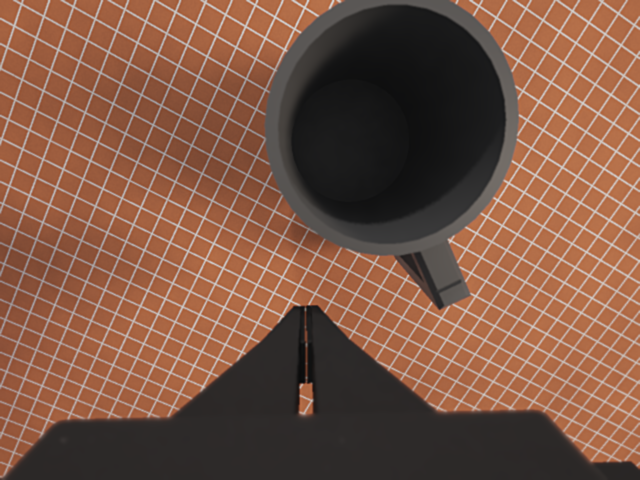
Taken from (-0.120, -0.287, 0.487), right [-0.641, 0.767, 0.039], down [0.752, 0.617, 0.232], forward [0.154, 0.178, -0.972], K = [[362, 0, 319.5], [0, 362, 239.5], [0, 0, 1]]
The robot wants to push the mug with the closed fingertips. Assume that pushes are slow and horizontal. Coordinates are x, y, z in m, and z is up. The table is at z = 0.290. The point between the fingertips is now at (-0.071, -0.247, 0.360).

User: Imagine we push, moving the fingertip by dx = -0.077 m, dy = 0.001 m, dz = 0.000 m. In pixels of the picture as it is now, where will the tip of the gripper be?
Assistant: (449, 166)

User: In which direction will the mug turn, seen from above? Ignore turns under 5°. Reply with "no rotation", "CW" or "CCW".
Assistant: CCW
